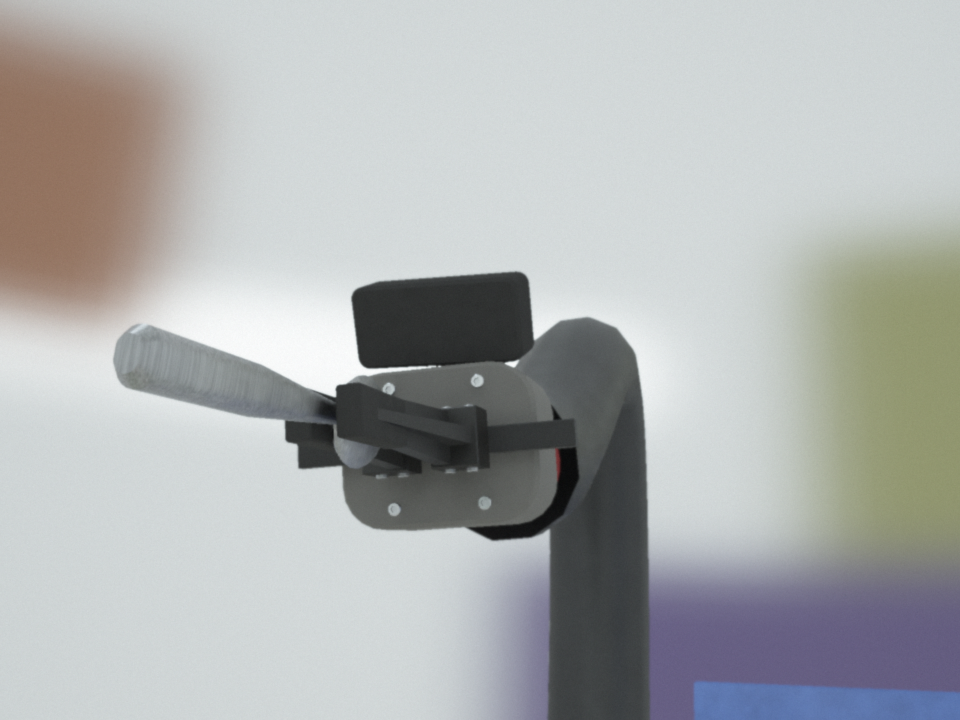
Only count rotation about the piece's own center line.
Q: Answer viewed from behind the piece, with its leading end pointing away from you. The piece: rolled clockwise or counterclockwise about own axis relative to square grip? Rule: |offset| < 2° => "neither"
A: Counterclockwise

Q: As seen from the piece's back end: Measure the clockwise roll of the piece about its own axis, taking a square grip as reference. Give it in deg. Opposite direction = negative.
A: -12

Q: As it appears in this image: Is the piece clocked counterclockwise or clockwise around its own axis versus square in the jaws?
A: Clockwise

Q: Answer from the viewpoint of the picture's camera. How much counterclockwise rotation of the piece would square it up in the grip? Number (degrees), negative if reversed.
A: 12
